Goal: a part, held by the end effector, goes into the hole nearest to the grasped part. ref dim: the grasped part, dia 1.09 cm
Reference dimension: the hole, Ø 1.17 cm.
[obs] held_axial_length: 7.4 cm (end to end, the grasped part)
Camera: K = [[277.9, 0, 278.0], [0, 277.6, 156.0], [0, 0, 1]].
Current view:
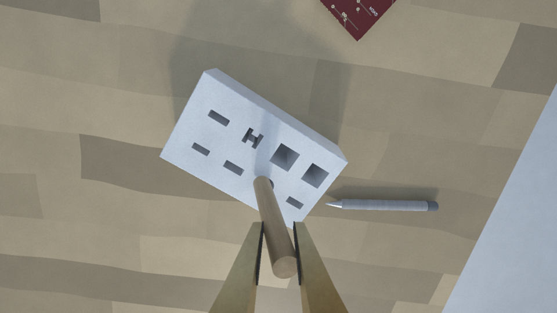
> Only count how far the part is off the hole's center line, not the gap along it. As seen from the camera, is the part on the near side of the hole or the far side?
near

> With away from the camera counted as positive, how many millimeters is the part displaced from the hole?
-3.1 mm

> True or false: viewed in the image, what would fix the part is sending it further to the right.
True

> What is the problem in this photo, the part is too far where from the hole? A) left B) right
A

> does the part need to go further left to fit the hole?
no

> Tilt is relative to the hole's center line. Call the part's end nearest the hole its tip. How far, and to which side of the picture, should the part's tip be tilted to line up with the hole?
10° to the right
